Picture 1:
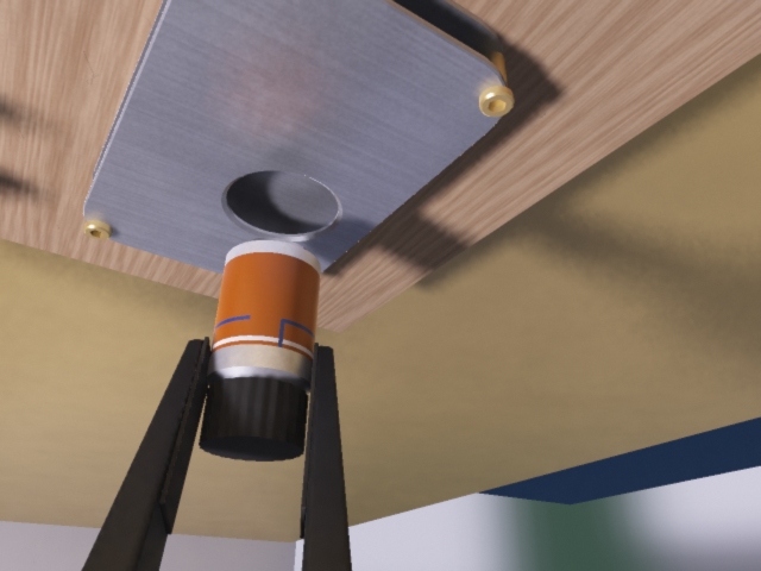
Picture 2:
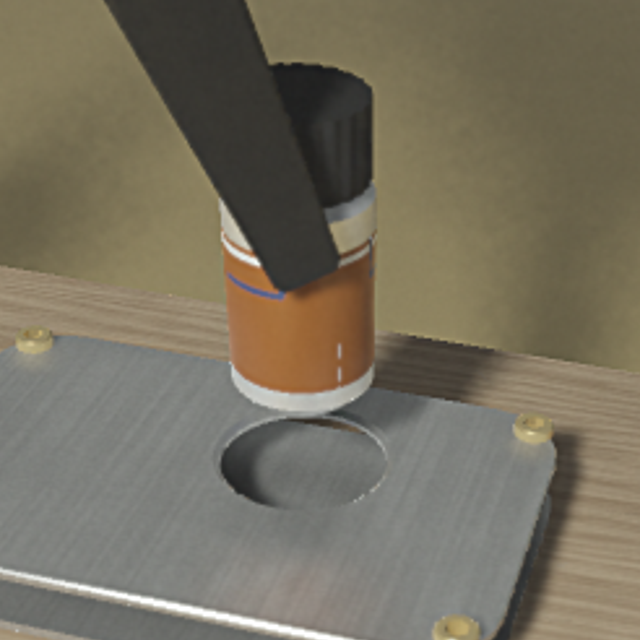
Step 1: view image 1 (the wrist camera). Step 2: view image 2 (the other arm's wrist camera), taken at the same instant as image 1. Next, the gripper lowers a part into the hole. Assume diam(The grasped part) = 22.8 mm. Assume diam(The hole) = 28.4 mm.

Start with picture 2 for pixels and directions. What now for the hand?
It's lined up and straight, so push it straight in.
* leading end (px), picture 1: (274, 258)
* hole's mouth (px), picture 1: (282, 209)
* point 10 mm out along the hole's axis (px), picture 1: (278, 242)
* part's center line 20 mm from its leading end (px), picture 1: (265, 333)
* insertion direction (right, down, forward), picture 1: [0.01, -0.88, 0.48]
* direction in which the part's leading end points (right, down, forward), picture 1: [0.02, -0.88, 0.48]
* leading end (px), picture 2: (303, 382)
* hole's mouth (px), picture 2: (303, 455)
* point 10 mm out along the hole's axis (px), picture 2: (301, 404)
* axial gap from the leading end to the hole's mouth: 14.6 mm
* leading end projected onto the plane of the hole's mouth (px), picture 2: (305, 457)
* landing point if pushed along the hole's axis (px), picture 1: (280, 209)
